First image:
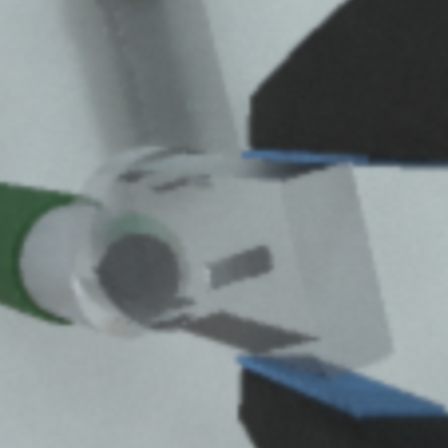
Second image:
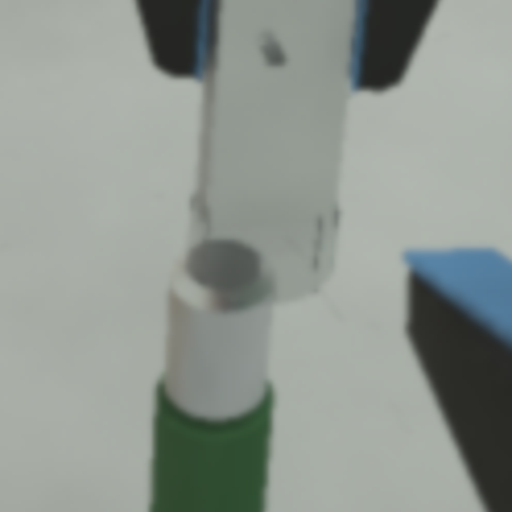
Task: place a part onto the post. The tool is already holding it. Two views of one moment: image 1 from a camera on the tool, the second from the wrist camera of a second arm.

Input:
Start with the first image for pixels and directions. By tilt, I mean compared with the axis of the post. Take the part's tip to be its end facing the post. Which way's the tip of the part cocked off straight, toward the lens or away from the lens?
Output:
Away
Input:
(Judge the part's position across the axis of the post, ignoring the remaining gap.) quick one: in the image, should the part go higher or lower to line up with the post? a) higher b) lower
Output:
b
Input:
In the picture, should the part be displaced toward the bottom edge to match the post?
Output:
Yes
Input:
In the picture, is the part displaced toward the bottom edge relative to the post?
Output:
No
